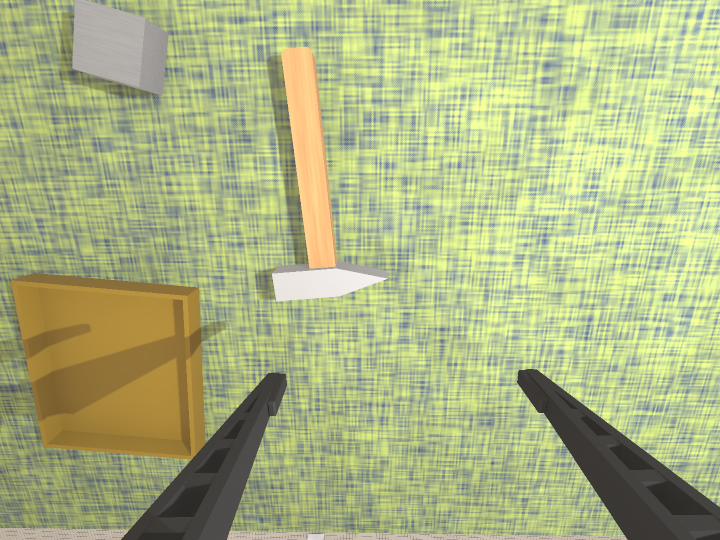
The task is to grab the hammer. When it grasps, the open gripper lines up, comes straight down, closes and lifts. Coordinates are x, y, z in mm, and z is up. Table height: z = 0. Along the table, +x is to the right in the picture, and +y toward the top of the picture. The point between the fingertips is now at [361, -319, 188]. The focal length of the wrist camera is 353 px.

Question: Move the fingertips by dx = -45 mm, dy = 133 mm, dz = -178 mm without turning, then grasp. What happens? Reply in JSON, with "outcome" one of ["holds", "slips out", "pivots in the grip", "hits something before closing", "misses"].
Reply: {"outcome": "pivots in the grip"}
